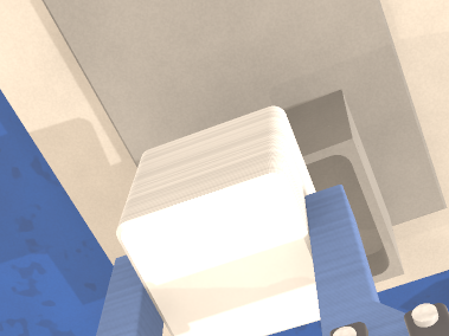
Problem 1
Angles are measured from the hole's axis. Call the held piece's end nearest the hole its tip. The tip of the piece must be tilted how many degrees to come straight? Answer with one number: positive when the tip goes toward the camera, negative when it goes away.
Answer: +2.8°
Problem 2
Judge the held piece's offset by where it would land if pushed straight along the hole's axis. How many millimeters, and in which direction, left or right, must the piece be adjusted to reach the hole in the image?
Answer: 17.5 mm, right
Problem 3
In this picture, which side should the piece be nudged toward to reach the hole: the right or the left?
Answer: It should be nudged toward the right.
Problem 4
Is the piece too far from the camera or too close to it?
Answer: Too close to the camera, by 17.3 mm.
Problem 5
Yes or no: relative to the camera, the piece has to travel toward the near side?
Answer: No
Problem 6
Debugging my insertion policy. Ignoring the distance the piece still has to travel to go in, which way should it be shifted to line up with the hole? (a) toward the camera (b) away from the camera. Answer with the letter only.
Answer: b
